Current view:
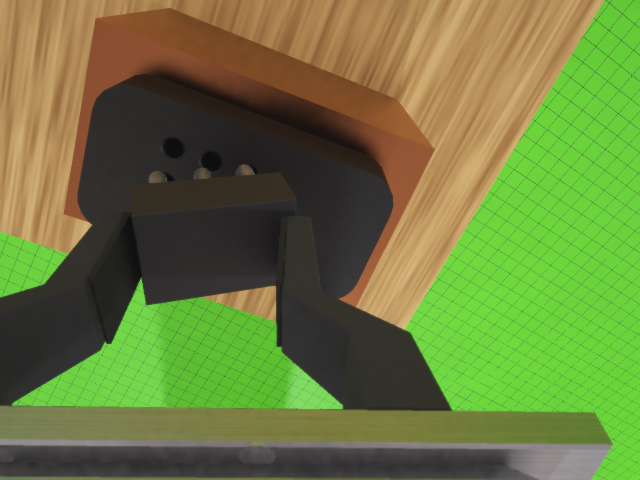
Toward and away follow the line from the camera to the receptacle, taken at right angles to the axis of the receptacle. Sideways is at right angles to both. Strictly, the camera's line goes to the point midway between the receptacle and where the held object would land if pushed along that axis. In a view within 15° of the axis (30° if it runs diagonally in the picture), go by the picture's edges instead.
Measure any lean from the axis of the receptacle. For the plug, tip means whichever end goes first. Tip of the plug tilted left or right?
Left

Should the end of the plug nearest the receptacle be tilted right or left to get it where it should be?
right

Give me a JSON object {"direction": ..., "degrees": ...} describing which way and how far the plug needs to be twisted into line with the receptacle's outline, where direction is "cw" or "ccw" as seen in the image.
{"direction": "cw", "degrees": 19}

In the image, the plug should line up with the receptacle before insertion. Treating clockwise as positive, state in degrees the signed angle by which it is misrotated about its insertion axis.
-19°

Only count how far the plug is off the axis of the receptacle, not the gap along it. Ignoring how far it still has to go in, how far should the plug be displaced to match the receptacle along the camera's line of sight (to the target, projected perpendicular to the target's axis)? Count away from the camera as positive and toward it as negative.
+2 mm

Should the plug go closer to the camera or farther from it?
Farther

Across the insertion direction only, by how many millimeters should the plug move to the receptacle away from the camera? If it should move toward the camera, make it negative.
+2 mm

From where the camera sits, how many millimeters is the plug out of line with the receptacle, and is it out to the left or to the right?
2 mm, to the right

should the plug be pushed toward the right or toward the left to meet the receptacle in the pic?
toward the left

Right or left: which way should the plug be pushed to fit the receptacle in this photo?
It should be pushed to the left.
